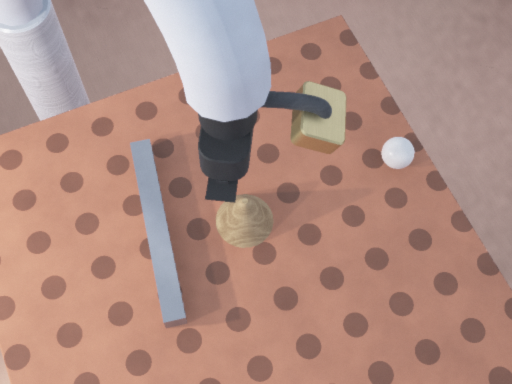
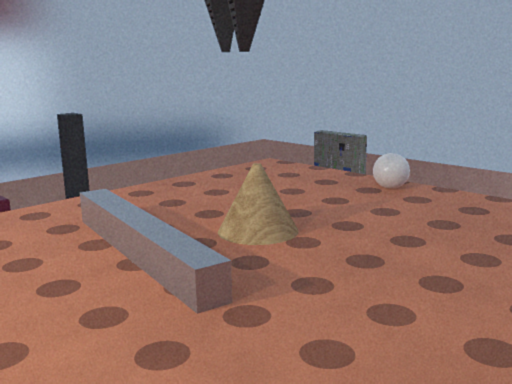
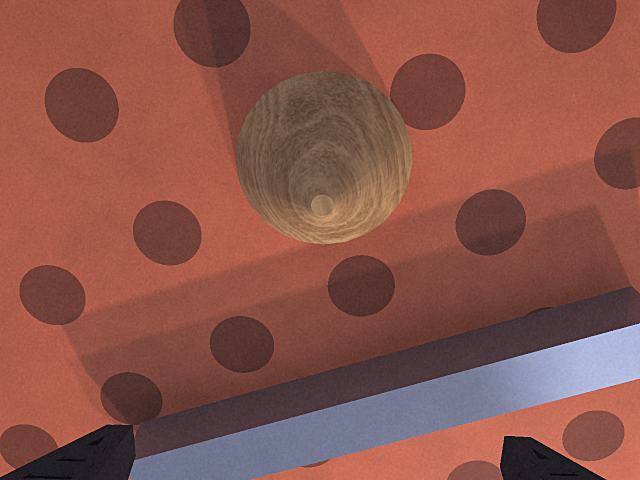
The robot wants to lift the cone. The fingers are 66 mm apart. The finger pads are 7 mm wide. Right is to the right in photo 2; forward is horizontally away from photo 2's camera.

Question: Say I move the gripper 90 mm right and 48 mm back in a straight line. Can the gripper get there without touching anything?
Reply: Yes
